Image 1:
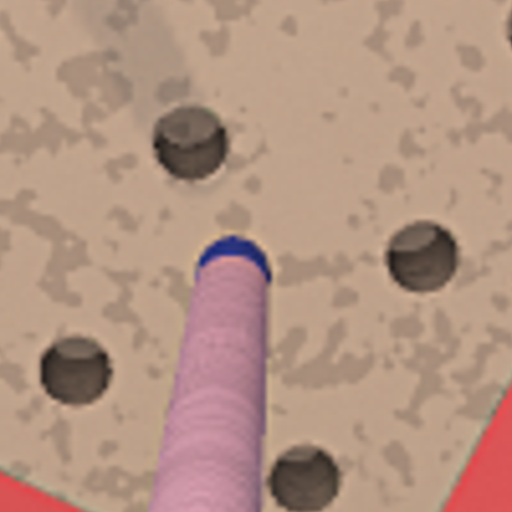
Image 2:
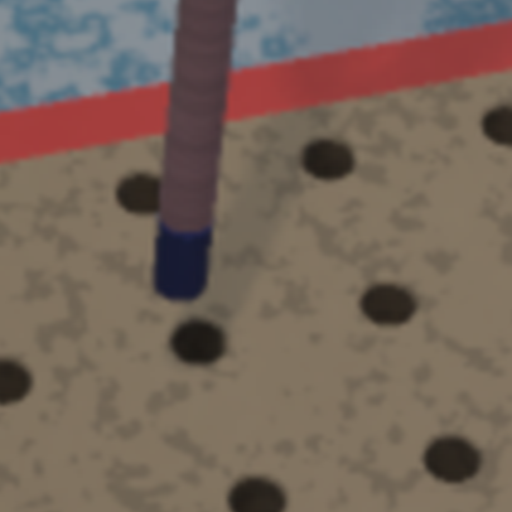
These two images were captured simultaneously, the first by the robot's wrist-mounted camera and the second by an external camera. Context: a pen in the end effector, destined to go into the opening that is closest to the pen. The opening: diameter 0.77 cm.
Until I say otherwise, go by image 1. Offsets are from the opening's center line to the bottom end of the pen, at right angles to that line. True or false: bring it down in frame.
False
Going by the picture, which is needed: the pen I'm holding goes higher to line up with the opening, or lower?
higher
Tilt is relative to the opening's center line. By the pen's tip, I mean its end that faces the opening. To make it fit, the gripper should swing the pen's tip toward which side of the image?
Left
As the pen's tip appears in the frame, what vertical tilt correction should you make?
Tip tilted up
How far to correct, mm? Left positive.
3.7 mm
